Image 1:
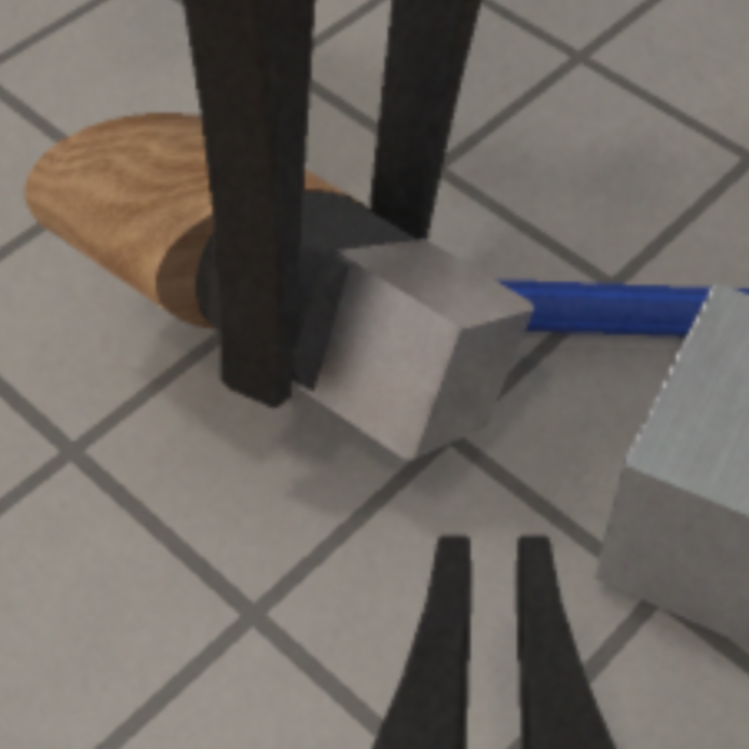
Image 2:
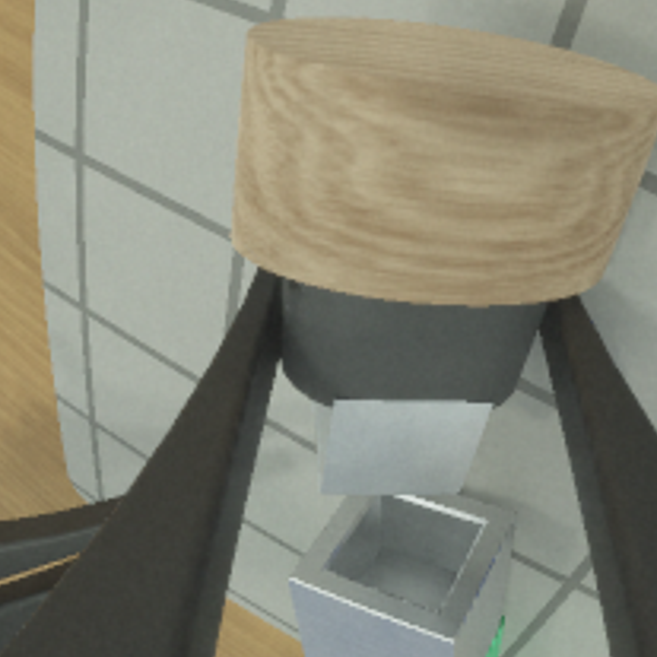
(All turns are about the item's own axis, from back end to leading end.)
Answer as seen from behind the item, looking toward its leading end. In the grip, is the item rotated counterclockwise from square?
Yes
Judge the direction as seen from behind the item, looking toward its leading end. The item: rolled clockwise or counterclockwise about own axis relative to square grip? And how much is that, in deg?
Counterclockwise, 9 deg
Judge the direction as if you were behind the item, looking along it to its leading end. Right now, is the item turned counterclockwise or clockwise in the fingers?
Counterclockwise
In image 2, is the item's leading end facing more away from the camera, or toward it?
Away
